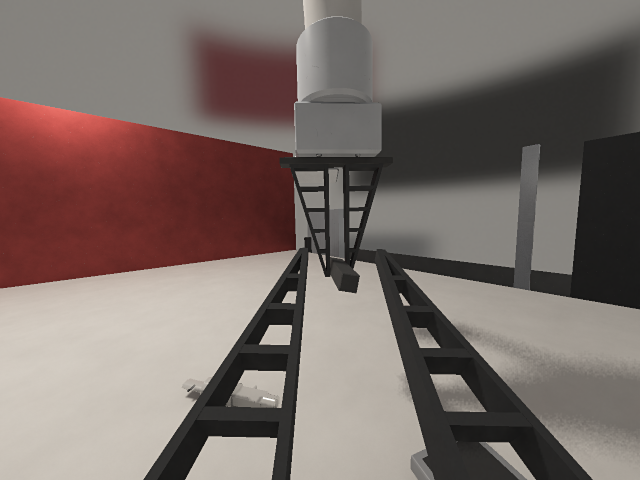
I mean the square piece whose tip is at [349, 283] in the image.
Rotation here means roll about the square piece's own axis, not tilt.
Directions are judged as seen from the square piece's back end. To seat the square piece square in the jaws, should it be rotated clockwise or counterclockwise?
Clockwise

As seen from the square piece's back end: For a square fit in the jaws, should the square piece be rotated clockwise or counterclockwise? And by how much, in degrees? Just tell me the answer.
Clockwise, 12°

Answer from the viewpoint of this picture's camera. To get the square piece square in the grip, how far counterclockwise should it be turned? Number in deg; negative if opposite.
+12
